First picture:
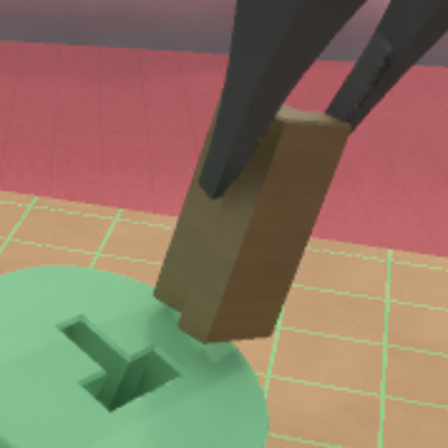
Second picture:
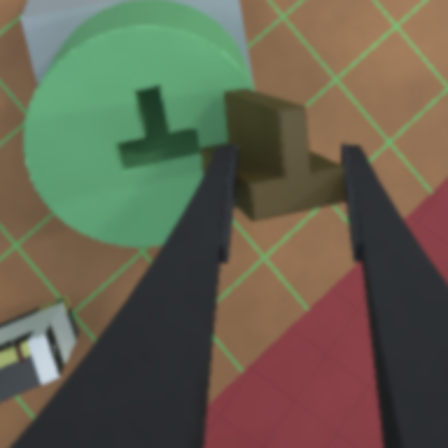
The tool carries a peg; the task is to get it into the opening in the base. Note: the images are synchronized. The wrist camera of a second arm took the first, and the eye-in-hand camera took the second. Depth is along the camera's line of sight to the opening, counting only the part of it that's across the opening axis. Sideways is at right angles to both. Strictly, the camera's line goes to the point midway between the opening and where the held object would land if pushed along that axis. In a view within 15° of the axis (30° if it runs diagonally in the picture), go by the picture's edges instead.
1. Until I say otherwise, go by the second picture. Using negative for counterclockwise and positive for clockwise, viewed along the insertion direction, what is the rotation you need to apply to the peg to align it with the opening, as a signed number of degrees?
-7°
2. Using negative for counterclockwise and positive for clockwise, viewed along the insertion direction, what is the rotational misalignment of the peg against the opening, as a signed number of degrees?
+7°
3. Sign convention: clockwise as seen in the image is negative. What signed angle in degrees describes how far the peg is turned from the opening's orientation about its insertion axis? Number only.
-7
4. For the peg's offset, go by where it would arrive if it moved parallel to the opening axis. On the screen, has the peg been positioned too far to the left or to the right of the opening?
It has been positioned too far to the right.
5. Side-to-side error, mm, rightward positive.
27.0 mm
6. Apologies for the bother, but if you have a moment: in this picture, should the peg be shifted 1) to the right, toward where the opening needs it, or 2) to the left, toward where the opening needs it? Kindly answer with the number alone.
2
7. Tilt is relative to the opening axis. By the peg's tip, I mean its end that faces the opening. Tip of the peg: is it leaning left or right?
Left.
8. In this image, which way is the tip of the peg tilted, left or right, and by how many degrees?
Left, 12 degrees
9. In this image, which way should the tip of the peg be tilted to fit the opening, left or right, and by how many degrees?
Right, 12 degrees
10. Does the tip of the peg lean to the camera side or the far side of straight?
It leans to the far side, by 14°.
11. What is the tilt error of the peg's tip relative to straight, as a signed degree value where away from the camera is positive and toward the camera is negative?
+14°
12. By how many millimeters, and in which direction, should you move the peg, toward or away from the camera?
1.6 mm toward the camera
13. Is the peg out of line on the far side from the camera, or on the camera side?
On the far side from the camera, 1.6 mm.
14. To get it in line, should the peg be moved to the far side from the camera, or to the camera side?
To the camera side, 1.6 mm.
